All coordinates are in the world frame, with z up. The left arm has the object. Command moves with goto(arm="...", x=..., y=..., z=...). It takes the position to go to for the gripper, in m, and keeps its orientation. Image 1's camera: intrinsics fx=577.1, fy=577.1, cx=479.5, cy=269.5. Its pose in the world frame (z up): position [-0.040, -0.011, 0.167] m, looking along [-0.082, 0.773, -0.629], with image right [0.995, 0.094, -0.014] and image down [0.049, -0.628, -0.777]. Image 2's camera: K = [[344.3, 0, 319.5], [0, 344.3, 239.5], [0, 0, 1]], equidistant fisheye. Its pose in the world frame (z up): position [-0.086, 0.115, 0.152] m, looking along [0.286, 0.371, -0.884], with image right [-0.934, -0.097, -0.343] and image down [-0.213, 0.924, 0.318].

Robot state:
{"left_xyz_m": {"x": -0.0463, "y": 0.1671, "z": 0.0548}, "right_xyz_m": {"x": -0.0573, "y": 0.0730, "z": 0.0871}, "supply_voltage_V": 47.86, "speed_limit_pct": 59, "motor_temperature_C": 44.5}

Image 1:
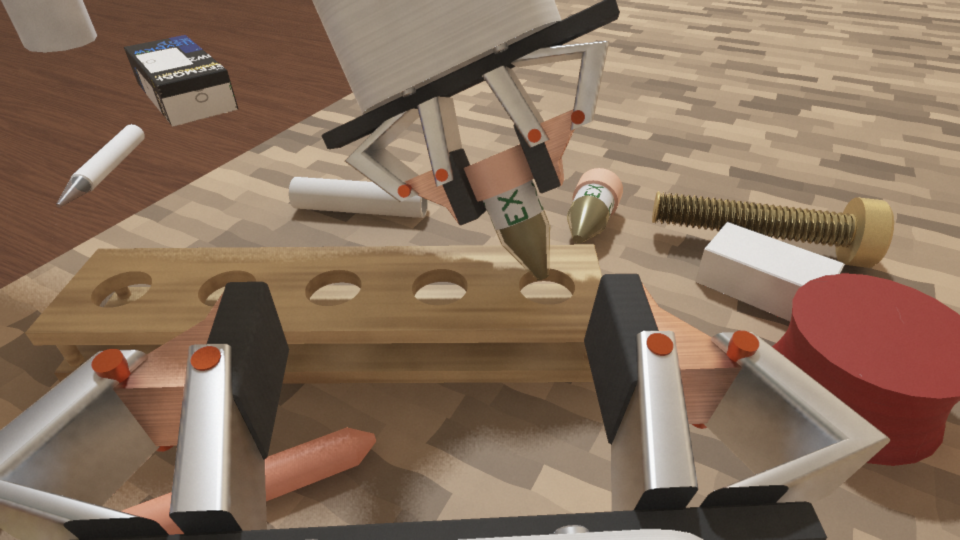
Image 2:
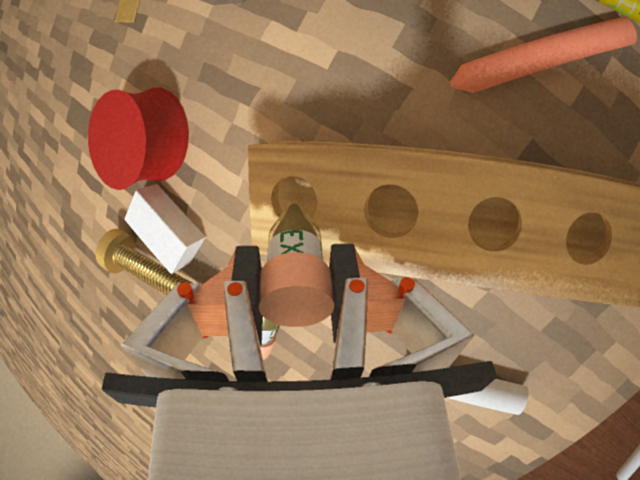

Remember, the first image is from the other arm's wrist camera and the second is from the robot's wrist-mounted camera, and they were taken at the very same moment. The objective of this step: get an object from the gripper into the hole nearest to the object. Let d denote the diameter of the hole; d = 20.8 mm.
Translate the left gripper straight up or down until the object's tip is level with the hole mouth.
goto(arm="left", x=-0.0463, y=0.1671, z=0.0521)
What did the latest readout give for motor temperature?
44.5 C
